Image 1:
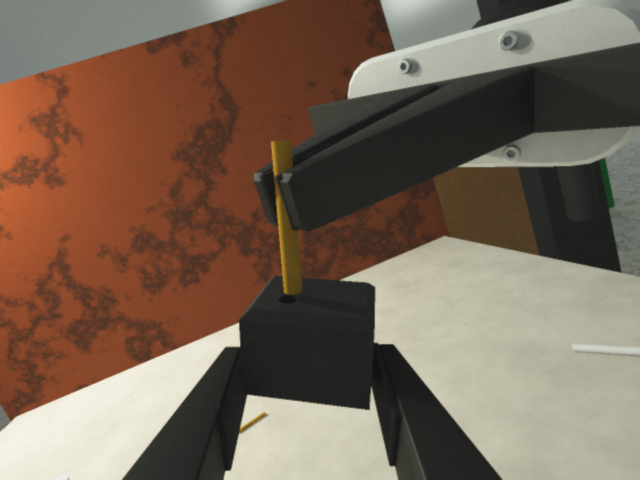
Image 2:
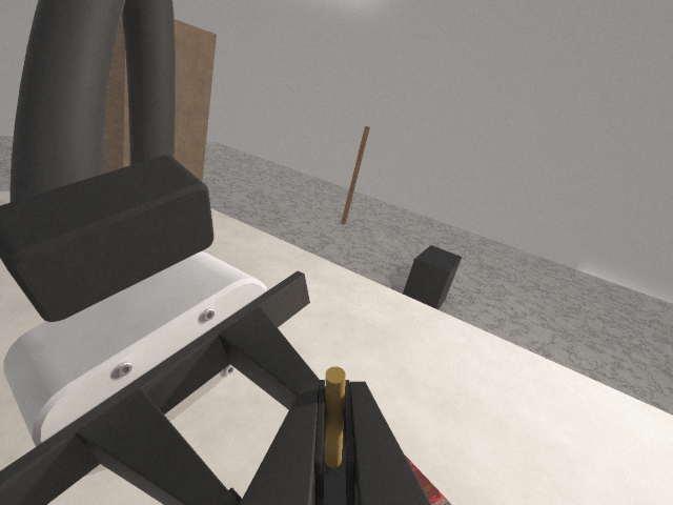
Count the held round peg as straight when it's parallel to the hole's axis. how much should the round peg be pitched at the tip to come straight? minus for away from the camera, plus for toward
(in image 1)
-4°

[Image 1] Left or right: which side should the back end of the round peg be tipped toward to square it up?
Right

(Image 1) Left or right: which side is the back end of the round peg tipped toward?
Left

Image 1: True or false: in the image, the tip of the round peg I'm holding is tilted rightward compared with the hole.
True

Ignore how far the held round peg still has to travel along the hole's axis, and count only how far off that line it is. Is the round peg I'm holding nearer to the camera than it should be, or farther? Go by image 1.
It's farther than it should be.

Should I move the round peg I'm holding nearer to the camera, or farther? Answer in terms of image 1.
I should move it nearer.

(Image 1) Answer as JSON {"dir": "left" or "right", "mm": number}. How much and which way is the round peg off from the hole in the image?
{"dir": "right", "mm": 1}
